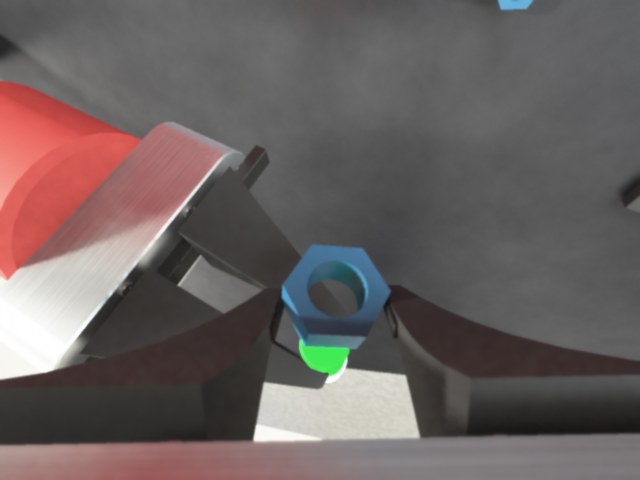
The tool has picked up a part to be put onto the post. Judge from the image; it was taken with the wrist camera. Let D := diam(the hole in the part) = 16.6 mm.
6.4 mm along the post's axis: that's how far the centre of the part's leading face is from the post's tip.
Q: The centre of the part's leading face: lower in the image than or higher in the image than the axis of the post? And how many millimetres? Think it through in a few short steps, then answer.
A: Leading end at (330, 304), post at (324, 342)
Gap along the axis ≈ 6.4 mm
Pushed straight on, it lands at (330, 309)
Its miss has a component of 33.0 px toward the top of the picture
Scale that way ≈ 3.25 px/mm
Offset = 33.0 / 3.25 = 10.2 mm
Final answer: Higher, 10.2 mm

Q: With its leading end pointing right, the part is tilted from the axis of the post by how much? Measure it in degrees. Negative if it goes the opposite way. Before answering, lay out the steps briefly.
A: Leading end at (330, 304)
10 mm back along its center line: (335, 292)
If it were straight, that would be at (330, 296)
The difference has a component of 5.1 px right
At about 3.6 px/mm, that's 5.1 / 3.6 = 1.4 mm
Its rear end leans asin(1.4 / 10) = 8° that way, so its leading end points left
Final answer: -8

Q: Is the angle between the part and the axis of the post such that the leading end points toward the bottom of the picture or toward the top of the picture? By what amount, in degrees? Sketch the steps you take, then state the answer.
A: Leading end at (330, 304)
10 mm back along its center line: (335, 292)
If it were straight, that would be at (330, 296)
The difference has a component of 3.9 px toward the top of the picture
At about 3.53 px/mm, that's 3.9 / 3.53 = 1.1 mm
Its rear end leans asin(1.1 / 10) = 6° that way, so its leading end points toward the bottom of the picture
Final answer: Down, 6°

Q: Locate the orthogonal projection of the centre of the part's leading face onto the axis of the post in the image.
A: (324, 339)
